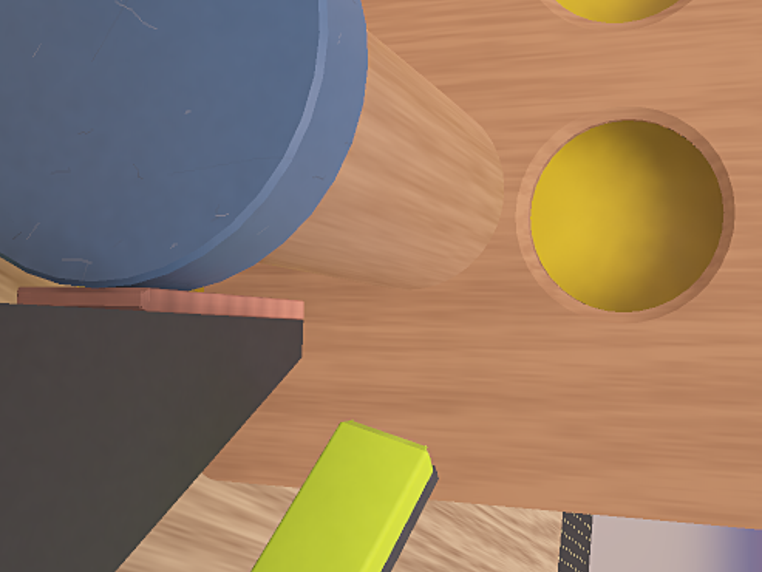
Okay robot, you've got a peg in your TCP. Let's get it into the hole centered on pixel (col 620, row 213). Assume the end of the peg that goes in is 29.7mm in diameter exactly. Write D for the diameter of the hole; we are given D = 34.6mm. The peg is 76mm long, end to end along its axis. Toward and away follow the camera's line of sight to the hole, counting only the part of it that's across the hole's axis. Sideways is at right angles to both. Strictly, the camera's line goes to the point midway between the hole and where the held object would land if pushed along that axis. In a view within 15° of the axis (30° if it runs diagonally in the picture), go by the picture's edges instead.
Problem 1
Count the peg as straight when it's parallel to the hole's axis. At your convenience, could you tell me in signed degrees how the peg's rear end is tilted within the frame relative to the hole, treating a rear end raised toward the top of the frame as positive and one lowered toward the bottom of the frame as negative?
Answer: +2°

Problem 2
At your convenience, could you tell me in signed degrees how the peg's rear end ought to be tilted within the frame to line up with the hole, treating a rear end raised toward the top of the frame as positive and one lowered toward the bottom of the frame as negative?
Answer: -2°

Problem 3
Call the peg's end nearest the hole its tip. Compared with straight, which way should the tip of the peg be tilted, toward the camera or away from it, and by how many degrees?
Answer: Toward the camera, 3°

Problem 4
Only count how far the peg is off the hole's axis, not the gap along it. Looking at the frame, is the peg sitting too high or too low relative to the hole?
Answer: Too low

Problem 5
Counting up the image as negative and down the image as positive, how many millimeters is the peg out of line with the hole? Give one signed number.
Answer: +11.1 mm

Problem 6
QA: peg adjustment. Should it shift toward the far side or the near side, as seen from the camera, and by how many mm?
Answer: Near side, 22.7 mm

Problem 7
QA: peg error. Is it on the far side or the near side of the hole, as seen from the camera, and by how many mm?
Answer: Far side, 22.7 mm
